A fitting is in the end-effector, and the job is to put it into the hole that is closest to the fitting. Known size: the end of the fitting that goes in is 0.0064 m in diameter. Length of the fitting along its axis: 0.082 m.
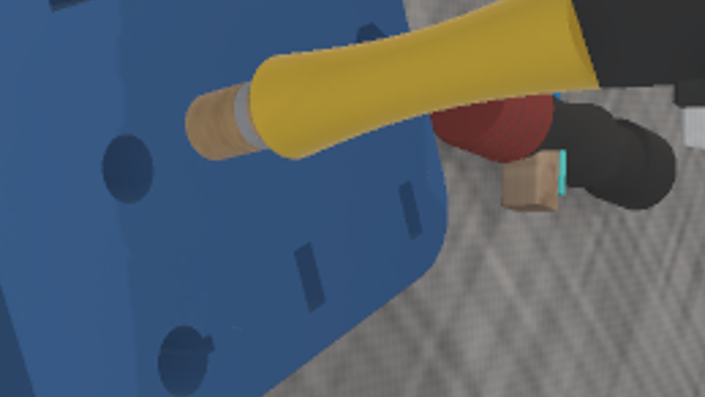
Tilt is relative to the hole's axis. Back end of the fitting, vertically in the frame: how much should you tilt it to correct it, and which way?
6°, down

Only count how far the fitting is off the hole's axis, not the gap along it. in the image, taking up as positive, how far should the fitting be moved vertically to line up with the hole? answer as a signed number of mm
-3.2 mm

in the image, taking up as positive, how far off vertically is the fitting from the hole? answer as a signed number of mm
+3.2 mm

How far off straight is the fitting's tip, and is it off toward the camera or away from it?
7°, away from the camera

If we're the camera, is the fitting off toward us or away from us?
toward us
